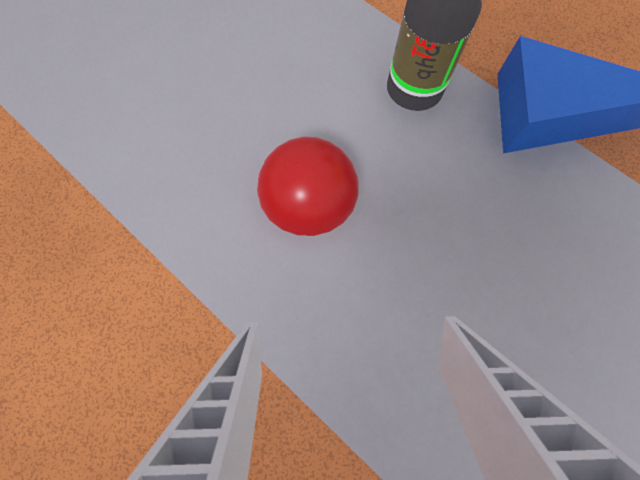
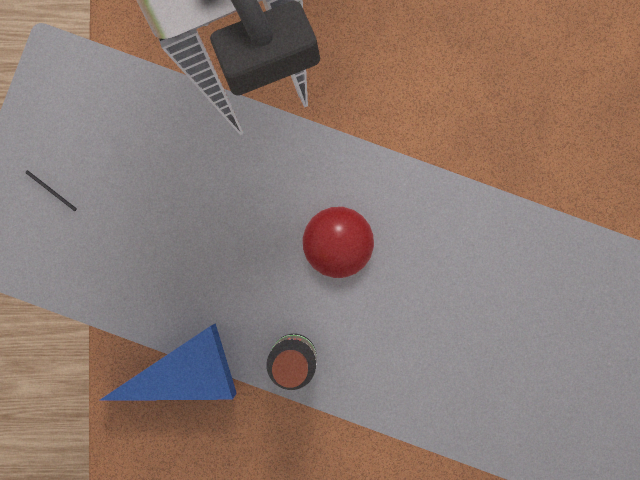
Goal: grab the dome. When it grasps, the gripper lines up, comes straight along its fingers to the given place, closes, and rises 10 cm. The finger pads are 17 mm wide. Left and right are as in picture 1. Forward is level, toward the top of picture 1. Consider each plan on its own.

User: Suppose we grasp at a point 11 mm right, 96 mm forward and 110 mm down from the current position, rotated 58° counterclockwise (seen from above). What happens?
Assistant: It slips out as the fingers close.

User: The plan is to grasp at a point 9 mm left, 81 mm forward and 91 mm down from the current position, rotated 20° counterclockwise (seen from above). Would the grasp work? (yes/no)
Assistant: no

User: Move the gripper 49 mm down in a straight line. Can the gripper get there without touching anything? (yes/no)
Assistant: yes
